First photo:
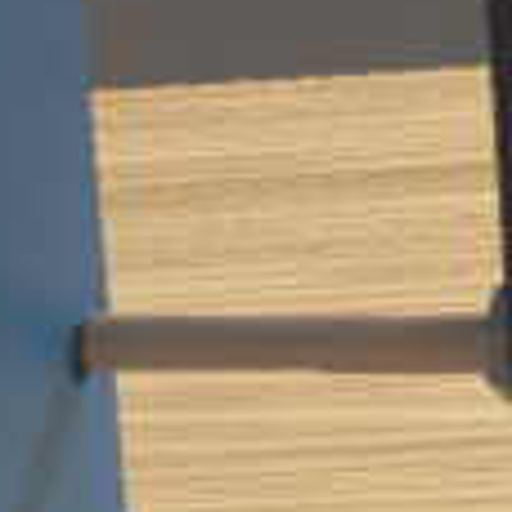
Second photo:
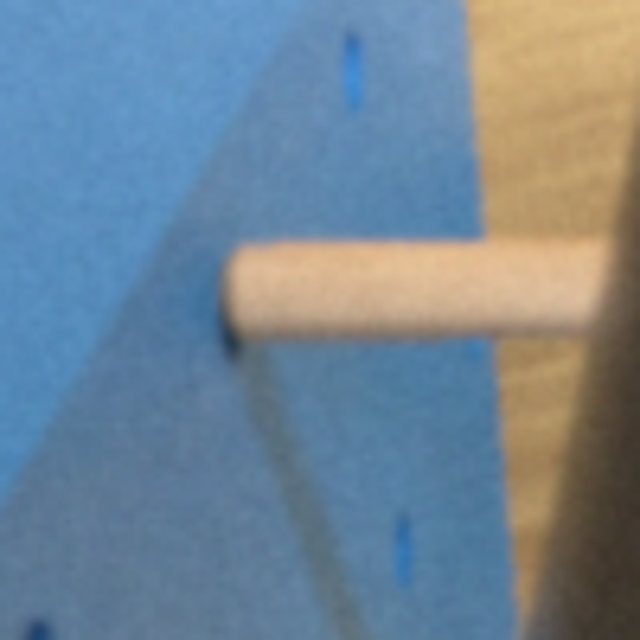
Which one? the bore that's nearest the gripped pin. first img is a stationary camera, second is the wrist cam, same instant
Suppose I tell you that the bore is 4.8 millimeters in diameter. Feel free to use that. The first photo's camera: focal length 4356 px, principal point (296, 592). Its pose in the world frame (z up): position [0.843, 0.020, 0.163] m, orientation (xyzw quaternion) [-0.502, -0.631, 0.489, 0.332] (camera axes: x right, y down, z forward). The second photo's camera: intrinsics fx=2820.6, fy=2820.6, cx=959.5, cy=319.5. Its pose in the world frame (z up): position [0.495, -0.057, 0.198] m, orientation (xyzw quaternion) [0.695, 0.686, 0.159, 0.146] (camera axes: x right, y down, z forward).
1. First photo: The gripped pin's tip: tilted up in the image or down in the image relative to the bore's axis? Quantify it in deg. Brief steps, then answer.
Tip at (85, 342)
30 mm back along its center line: (475, 343)
If it were straight, that would be at (475, 343)
The difference has a component of 0.0 px down in the image
At about 13.67 px/mm, that's 0.0 / 13.67 = 0.0 mm
Its back end leans asin(0.0 / 30) = 0° that way
Answer: 0 deg

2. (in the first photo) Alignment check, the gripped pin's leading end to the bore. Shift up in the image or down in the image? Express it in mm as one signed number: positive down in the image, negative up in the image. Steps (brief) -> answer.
Tip at (85, 342), bore at (79, 354)
Gap along the axis ≈ 0.1 mm
Pushed straight in, it lands at (83, 342)
Its miss has a component of 11.2 px up in the image
Scale that way ≈ 13.32 px/mm
Offset = 11.2 / 13.32 = 0.8 mm
Answer: 0.8
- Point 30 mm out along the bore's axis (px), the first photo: (470, 354)
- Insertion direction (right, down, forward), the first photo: [-0.96, -0.02, 0.28]
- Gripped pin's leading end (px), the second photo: (229, 294)
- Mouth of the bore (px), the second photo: (231, 310)
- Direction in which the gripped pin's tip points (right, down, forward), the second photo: [-1.00, 0.02, -0.02]
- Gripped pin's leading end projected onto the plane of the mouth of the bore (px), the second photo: (226, 294)

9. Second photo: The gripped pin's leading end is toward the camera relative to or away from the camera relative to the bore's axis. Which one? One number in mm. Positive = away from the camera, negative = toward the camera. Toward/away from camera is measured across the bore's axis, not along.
-1.0

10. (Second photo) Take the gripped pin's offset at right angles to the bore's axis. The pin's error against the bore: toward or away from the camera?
Toward
